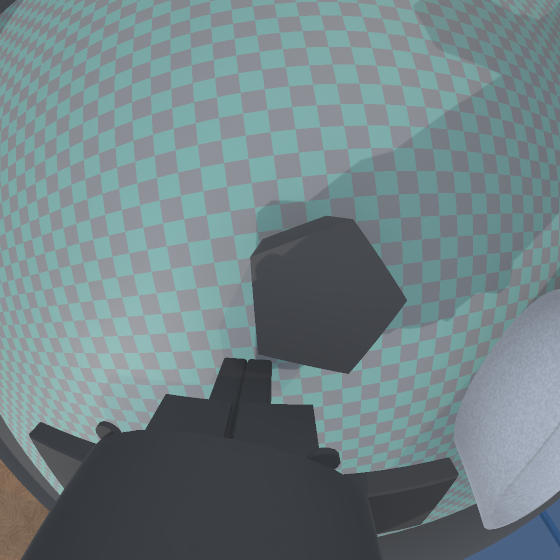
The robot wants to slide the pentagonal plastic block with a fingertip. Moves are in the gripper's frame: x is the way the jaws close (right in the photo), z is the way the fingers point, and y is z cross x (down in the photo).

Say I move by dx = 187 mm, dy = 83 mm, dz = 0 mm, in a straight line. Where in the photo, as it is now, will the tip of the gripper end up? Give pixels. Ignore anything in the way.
[525, 450]

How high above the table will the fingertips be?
10 mm

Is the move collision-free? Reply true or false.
false
